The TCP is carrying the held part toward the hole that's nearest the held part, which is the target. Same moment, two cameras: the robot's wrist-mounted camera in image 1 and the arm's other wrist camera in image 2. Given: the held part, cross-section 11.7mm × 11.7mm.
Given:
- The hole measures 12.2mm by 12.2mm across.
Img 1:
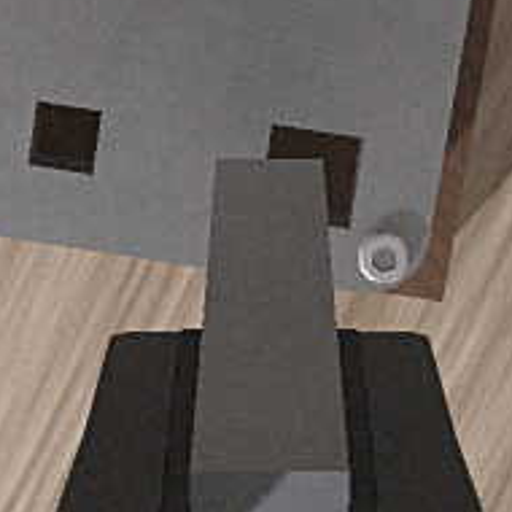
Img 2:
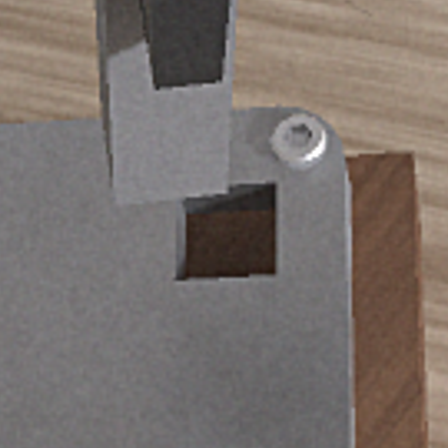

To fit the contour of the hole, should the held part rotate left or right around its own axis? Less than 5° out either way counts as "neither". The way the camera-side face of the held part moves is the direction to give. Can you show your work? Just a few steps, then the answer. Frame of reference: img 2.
Across its tip, its midline runs from (107, 157) to (218, 144)
Matched to the hole, that would run from (107, 149) to (219, 152)
So it's rolled about 9° right
So: Left
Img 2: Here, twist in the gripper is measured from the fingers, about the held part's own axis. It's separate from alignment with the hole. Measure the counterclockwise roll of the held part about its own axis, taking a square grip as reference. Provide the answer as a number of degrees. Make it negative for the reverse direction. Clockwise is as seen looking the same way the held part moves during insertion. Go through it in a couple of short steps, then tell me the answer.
Across its tip, its midline runs from (107, 157) to (218, 144)
Square in the fingers, that would run from (107, 157) to (218, 144)
So it's rolled about 0°
So: 0
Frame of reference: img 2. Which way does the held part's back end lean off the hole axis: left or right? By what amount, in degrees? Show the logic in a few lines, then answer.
Tip at (163, 150)
10 mm back along its center line: (163, 99)
If it were straight, that would be at (146, 102)
The difference has a component of 16.6 px right
At about 10.0 px/mm, that's 16.6 / 10.0 = 1.7 mm
Its back end leans asin(1.7 / 10) = 10° that way, so its tip points left
So: Right, 10°
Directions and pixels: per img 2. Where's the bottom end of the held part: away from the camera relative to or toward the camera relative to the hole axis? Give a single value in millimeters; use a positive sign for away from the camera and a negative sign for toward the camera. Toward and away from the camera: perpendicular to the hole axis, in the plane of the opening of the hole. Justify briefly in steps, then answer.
Img 2: tip at (163, 150), hole at (226, 231)
Img 1: tip at (269, 208), hole at (311, 176)
Let g be the gap along the axis, d the offset away from img 2's camera, and s the offset to the right in img 2
s ≈ -4.0 mm
In img 2 it looks 9.9 mm out along the axis: 0.46 g + 0.89 d + 0.02 s = 9.9
In img 1 it looks -4.9 mm across the axis (right is positive): 1.0 d + 0.05 s = -4.9
Solving: g = 30.8 mm, d = -4.7 mm
So: -4.7
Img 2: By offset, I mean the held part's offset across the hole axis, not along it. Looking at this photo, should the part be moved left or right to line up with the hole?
It should be moved right.
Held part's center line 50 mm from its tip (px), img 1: (269, 454)
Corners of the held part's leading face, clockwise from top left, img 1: (216, 159), (322, 159), (321, 256), (217, 256)
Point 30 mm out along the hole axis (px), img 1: (315, 236)
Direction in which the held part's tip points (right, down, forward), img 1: [0.00, -0.28, 0.96]
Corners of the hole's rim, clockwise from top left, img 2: (176, 188), (277, 182), (277, 275), (174, 280)
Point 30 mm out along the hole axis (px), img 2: (187, 103)
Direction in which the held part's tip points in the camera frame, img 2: [0.00, 0.42, 0.91]
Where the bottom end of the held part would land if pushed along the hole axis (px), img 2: (205, 275)
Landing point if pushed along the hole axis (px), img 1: (271, 151)
